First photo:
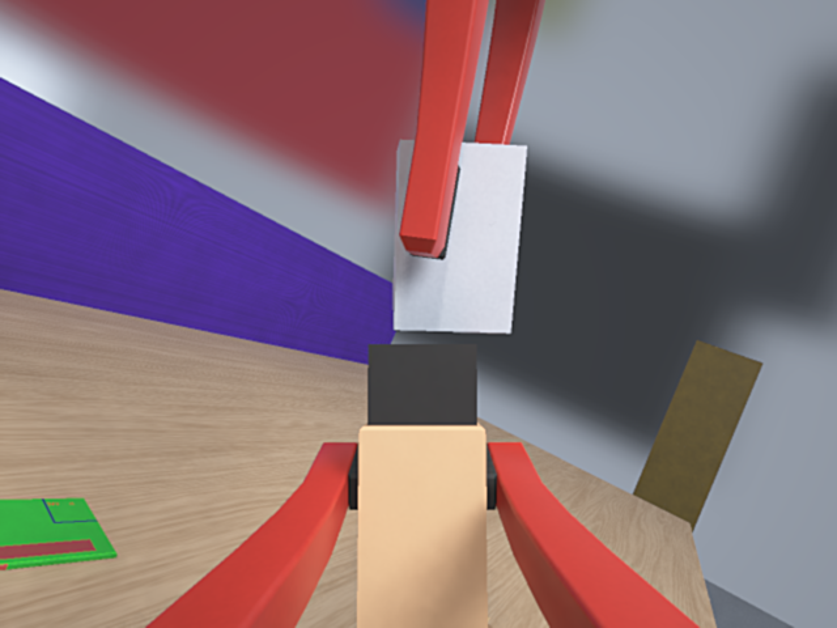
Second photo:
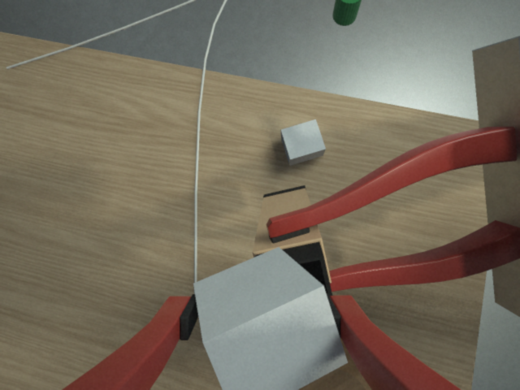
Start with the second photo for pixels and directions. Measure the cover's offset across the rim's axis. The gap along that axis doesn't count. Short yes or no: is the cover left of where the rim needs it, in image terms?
Yes
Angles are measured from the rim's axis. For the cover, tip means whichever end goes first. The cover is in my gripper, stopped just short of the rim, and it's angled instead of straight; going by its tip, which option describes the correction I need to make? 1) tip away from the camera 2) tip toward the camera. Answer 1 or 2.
2
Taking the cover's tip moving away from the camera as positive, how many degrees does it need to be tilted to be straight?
-8°
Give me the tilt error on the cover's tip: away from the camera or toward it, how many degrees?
Away from the camera, 8°
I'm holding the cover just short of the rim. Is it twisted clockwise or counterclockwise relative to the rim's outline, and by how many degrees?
Counterclockwise, 4 degrees.
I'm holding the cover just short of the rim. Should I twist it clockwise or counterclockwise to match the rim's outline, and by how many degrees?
Clockwise, 4 degrees.
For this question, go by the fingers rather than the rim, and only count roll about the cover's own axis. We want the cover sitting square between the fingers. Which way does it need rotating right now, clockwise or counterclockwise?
It needs rotating clockwise, by 19°.
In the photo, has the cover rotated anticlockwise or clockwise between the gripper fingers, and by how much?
It has rotated 19° anticlockwise between the fingers.
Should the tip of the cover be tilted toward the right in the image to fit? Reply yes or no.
yes
